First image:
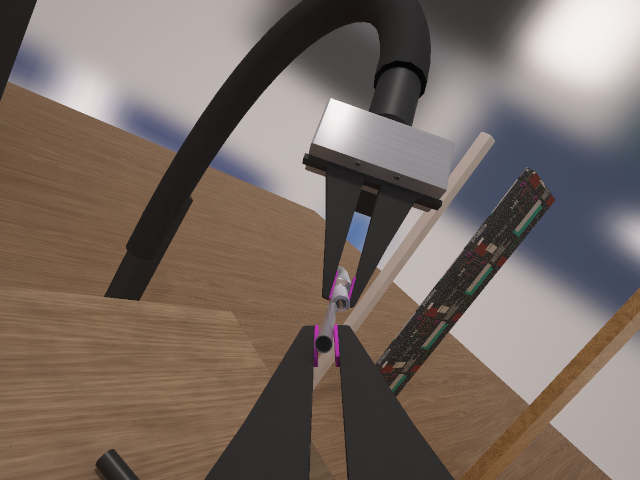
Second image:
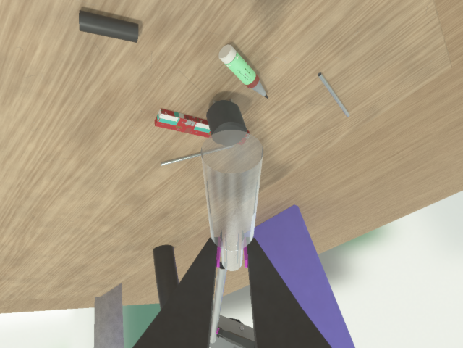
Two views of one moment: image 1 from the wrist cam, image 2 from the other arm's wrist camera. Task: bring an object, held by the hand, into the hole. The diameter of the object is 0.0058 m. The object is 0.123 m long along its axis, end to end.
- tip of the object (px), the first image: [332, 306]
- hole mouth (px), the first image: [341, 303]
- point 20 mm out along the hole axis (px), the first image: [342, 312]
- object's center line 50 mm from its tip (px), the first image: [330, 316]
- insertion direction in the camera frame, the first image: [0.02, -0.12, 0.99]
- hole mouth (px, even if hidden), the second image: [232, 261]
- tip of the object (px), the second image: [222, 265]
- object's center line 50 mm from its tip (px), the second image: [217, 302]
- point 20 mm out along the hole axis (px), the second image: [232, 274]
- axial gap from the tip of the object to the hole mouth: 9 mm
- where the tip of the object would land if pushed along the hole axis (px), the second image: [222, 258]
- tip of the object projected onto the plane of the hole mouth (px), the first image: [332, 303]
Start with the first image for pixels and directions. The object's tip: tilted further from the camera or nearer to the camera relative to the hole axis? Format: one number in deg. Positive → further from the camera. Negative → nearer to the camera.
10
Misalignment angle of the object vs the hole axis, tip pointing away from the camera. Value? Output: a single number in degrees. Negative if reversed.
10
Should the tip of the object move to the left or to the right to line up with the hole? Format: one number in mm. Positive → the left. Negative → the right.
-6
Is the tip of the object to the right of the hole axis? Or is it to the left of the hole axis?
left
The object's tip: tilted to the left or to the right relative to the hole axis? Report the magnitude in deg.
right, 1°
